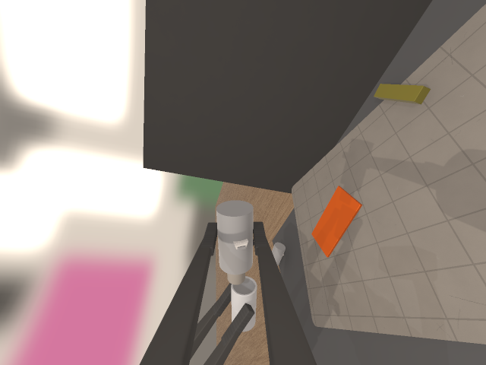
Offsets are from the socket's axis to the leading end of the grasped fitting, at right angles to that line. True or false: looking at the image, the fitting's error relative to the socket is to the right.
False
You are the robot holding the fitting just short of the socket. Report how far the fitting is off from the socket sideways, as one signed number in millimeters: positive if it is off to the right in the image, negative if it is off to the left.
-6.9 mm
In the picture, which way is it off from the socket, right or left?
left
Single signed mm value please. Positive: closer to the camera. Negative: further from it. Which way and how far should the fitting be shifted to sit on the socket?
5.6
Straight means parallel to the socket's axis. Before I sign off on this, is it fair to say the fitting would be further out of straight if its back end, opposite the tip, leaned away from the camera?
No
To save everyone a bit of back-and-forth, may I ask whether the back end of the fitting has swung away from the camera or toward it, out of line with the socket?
Toward
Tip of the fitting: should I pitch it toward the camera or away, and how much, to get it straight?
Toward, 1.8°
